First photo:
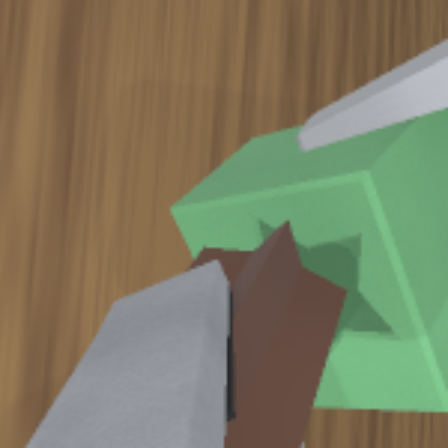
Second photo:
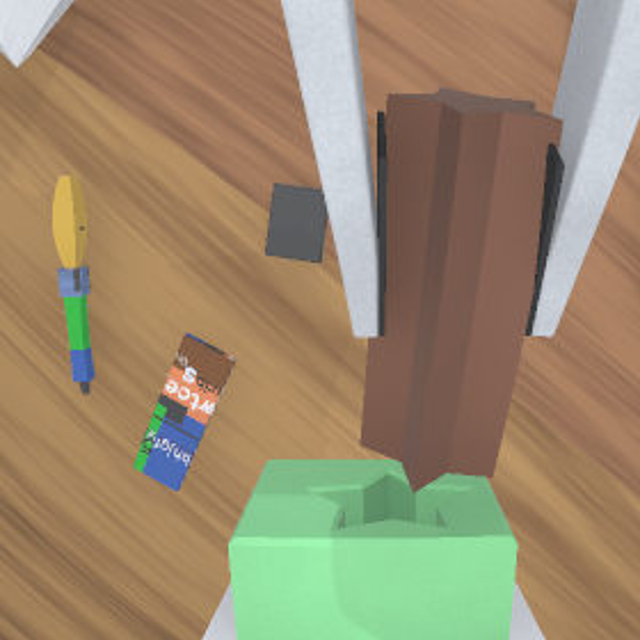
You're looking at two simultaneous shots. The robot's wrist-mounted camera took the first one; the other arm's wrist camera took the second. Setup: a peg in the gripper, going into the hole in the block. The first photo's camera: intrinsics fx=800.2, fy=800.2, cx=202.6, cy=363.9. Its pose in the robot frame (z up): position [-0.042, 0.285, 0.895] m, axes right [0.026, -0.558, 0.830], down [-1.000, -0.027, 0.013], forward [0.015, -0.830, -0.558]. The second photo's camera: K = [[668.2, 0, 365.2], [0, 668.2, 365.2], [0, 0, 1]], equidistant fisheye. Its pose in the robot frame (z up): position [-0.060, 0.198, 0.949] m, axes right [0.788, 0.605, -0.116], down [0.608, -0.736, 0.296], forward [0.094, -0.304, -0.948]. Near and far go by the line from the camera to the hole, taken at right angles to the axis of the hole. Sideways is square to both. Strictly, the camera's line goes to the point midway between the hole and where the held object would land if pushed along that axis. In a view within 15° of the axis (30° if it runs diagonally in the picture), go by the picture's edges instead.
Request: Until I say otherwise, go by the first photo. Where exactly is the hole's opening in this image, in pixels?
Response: (310, 294)
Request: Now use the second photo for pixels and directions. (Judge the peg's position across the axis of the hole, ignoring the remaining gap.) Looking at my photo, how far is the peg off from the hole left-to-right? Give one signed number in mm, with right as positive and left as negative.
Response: +8.5 mm
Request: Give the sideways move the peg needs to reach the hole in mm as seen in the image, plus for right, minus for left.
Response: -8.5 mm
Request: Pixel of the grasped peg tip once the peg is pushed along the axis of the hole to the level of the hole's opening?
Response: (429, 498)
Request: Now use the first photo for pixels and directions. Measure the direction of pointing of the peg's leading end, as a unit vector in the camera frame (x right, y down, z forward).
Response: [0.27, -0.49, 0.82]
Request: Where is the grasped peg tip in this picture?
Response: (269, 289)
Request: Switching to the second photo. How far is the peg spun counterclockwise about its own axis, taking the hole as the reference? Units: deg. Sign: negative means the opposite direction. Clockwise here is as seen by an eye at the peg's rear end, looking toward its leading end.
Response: 20
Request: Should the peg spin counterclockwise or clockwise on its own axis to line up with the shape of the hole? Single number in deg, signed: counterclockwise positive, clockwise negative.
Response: -20
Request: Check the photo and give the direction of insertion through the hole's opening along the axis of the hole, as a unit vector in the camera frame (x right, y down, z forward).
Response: [0.01, 0.98, 0.18]
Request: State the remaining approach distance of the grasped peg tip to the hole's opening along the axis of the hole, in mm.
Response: 11.4 mm
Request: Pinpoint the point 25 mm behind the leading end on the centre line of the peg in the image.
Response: (446, 347)
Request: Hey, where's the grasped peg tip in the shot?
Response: (430, 448)
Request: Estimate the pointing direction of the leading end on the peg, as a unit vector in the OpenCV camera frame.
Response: [-0.07, 0.85, 0.53]
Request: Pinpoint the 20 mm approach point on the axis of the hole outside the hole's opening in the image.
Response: (390, 409)
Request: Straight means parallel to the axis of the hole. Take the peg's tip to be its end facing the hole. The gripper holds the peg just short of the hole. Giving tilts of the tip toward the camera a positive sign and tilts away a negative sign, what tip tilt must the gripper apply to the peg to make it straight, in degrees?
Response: +21°
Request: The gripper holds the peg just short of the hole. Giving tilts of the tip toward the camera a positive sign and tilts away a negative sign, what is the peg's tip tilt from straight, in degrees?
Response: -21°
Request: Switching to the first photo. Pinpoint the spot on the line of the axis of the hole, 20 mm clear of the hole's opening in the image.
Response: (262, 351)
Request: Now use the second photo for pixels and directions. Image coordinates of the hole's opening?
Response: (390, 498)
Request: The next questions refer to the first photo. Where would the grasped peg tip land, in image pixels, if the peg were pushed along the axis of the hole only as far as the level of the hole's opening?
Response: (297, 258)
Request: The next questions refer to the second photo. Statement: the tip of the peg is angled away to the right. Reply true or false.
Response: false
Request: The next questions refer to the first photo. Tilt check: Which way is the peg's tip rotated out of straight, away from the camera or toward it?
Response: The tip is rotated 20° away from the camera.
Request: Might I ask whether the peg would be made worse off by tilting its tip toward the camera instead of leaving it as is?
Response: No
